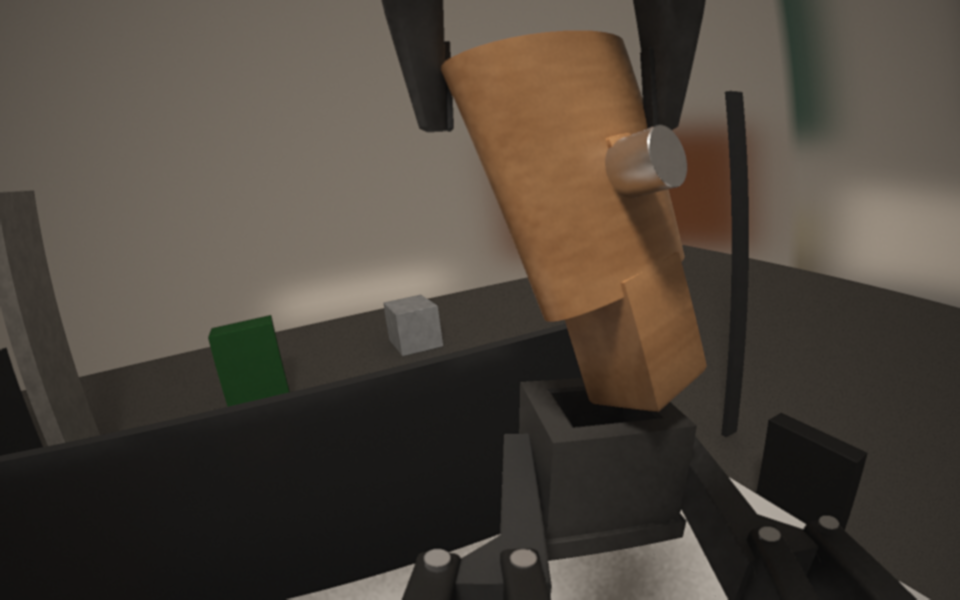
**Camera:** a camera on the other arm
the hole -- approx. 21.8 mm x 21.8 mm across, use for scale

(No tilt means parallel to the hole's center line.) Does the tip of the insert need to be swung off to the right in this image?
No.

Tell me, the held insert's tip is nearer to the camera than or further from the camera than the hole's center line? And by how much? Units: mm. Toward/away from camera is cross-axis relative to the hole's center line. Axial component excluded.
5.9 mm nearer

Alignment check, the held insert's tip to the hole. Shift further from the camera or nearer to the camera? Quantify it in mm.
5.9 mm further

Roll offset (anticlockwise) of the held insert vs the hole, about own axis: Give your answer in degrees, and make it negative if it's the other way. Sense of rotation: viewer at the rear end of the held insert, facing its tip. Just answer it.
28

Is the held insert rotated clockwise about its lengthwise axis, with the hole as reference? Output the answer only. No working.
no

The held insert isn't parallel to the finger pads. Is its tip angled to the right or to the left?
right

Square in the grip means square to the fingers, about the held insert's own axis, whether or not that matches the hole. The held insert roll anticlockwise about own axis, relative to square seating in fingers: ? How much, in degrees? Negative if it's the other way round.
28
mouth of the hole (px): (602, 403)
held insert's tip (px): (649, 387)
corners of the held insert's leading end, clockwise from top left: (593, 403), (642, 368), (704, 370), (658, 411)
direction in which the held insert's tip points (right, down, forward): [0.32, 0.93, 0.16]
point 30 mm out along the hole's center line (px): (610, 287)
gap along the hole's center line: 7.7 mm
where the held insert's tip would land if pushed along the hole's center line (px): (646, 416)
